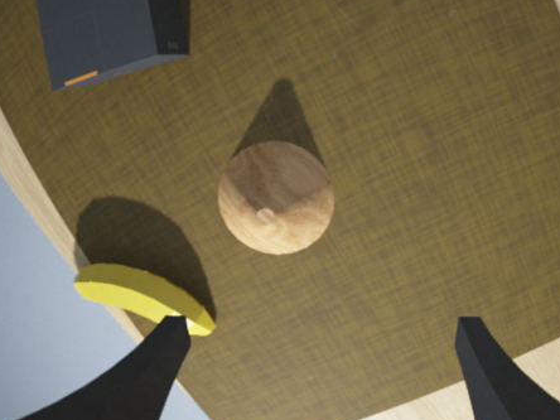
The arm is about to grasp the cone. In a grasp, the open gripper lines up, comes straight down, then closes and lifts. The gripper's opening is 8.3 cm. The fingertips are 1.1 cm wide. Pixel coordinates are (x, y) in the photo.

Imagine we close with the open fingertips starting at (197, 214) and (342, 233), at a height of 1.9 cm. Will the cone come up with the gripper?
No
